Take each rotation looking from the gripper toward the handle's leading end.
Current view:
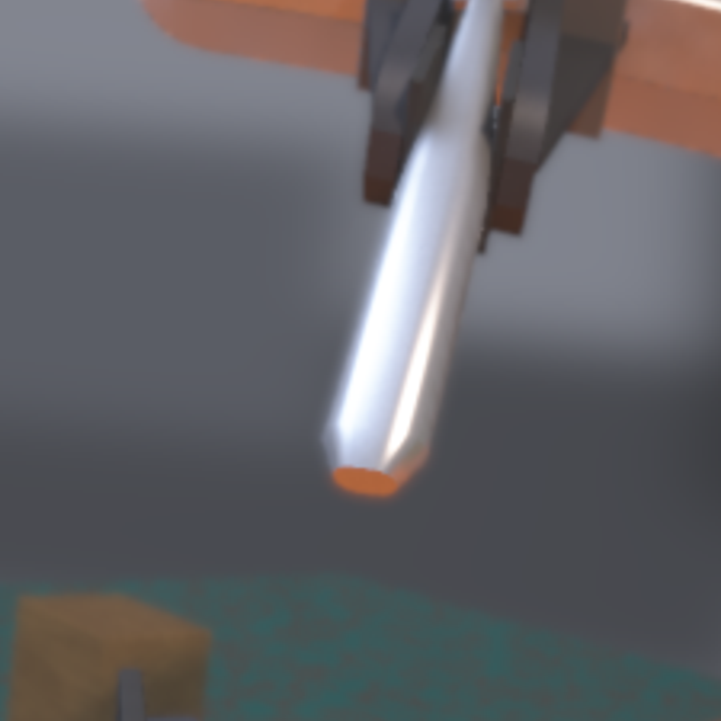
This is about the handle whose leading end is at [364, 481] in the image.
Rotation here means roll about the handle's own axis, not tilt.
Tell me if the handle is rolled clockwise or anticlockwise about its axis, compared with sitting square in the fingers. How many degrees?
clockwise, 13 degrees
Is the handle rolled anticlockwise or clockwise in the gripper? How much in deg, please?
clockwise, 13 degrees
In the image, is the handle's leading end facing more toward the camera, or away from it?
toward
